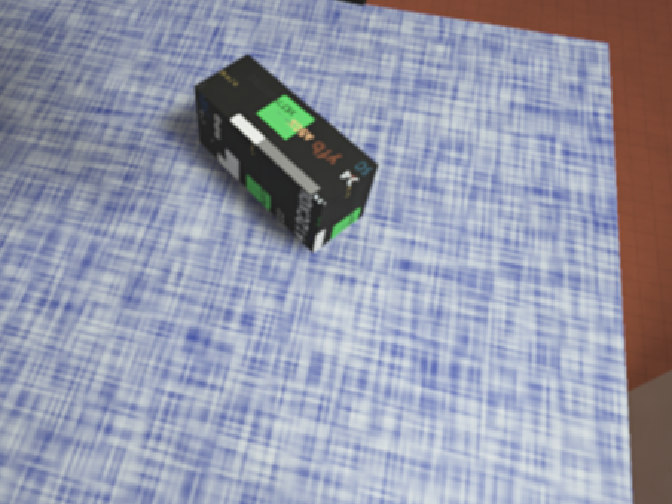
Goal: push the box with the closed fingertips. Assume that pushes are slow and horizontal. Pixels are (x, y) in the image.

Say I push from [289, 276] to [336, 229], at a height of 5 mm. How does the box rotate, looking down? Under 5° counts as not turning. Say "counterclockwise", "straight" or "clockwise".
counterclockwise
